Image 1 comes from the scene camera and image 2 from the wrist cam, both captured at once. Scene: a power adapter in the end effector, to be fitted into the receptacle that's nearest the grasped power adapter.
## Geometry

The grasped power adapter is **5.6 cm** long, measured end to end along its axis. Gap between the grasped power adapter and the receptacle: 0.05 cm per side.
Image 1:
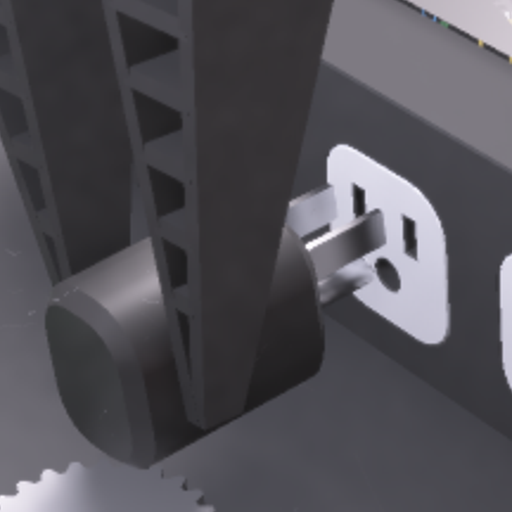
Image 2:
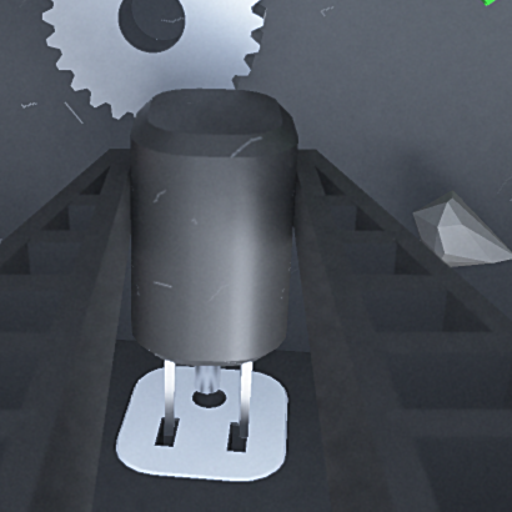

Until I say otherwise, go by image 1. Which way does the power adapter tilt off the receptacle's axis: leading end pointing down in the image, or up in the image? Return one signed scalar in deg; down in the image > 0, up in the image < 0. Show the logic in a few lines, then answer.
Leading end at x=362, y=238
50 mm back along its center line: x=117, y=367
If it were straight, that would be at x=120, y=372
The difference has a component of 5.1 px up in the image
At about 6.4 px/mm, that's 5.1 / 6.4 = 0.8 mm
Its tail end leans asin(0.8 / 50) = 1° that way, so its leading end points down in the image
So: 1
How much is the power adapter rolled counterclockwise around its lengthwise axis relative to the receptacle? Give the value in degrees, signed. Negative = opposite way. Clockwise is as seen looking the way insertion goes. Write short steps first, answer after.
Across its leading end, its midline runs from x=356, y=196 to x=368, y=280
Matched to the receptacle, that would run from x=360, y=198 to x=364, y=278
So it's rolled about 6° counterclockwise
So: 6
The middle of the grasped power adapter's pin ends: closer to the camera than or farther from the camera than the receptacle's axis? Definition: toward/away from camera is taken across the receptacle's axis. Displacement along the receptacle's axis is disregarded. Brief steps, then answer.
Image 1: leading end at x=362, y=238, receptacle at x=386, y=246
Image 2: leading end at x=206, y=407, receptacle at x=205, y=416
Let g be the gap along the axis, d the offset away from image 1's camera, and s the offset downward in image 1
s ≈ -3.0 mm
In image 1 it looks 2.8 mm out along the axis: 0.86 g + 0.51 d = 2.8
In image 2 it looks 0.1 mm across the axis (right is positive): 0.8 d - 0.6 s = 0.1
Solving: g = 4.5 mm, d = -2.1 mm
So: closer
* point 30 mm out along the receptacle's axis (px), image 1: x=245, y=324
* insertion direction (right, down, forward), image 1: [0.78, -0.40, 0.48]
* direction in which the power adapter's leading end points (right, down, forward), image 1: [0.79, -0.38, 0.47]
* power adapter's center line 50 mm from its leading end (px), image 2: x=214, y=143
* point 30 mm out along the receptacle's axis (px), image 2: x=207, y=269
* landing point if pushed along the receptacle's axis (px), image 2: x=206, y=429
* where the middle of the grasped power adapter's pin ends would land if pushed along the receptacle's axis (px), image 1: x=382, y=227
